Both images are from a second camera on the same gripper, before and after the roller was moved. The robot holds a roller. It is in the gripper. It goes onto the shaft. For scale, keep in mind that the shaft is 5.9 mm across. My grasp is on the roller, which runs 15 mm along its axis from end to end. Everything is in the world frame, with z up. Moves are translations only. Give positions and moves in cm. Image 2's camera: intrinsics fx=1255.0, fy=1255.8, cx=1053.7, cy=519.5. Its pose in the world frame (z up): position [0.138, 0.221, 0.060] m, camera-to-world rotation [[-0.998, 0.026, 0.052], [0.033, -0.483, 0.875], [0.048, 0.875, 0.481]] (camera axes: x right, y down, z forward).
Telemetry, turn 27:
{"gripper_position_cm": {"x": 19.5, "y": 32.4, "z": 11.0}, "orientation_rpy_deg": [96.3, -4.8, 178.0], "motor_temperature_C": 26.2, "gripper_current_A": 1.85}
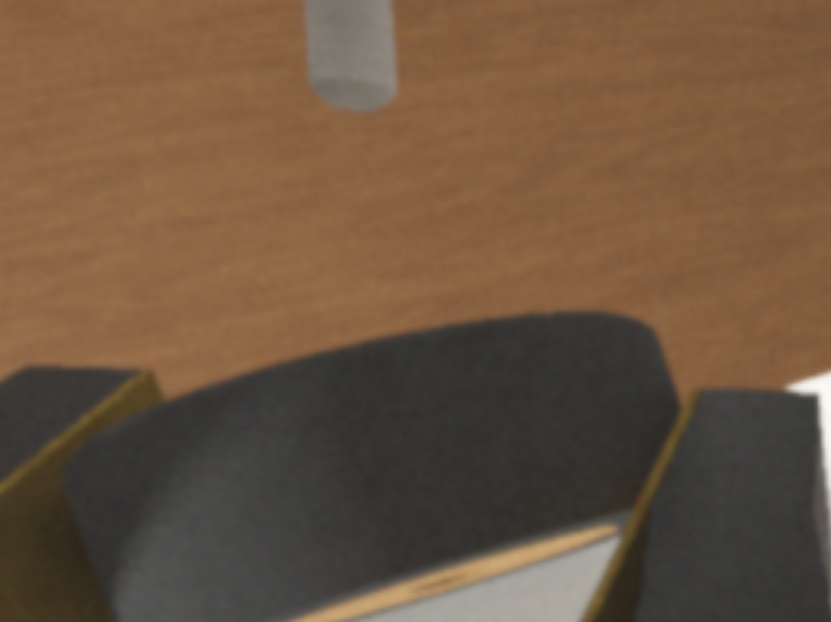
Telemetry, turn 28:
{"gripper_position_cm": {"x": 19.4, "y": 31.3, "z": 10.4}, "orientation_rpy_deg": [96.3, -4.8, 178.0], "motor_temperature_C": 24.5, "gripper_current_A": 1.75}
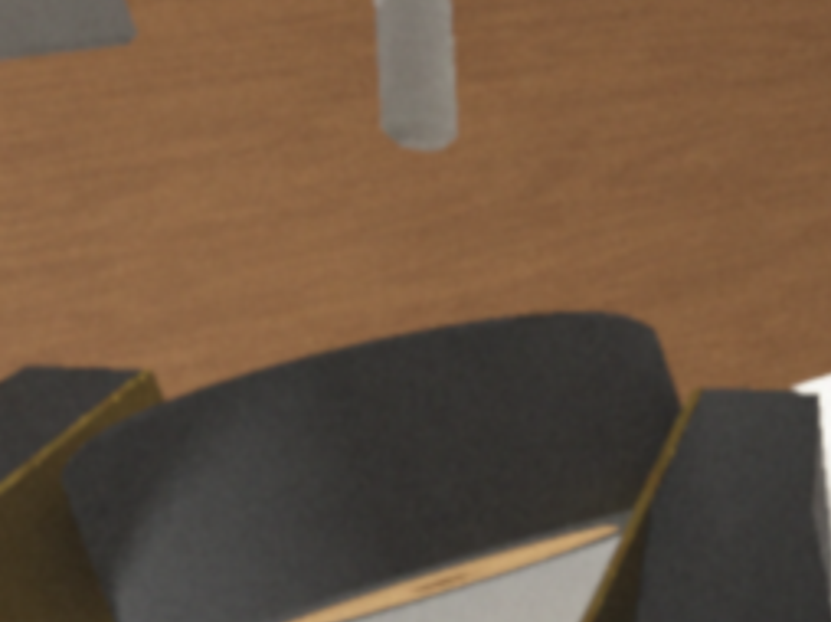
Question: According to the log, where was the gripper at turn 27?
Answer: {"x": 19.5, "y": 32.4, "z": 11.0}
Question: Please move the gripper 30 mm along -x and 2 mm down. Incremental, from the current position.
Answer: {"x": -3.0, "y": 0.0, "z": -0.2}
